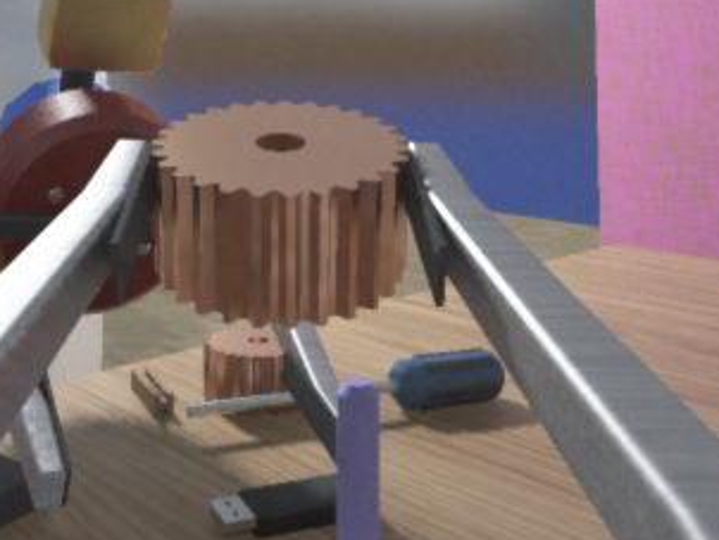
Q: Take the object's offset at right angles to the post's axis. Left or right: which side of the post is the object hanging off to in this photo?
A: left
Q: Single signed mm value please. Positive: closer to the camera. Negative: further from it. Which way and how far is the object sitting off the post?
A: 7.5
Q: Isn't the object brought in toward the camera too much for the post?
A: Yes
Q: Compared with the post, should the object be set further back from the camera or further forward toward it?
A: Further back
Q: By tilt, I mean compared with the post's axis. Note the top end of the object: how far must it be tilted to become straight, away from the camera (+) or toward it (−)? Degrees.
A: 17°
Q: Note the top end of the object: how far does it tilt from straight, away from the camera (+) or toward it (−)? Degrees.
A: -17°
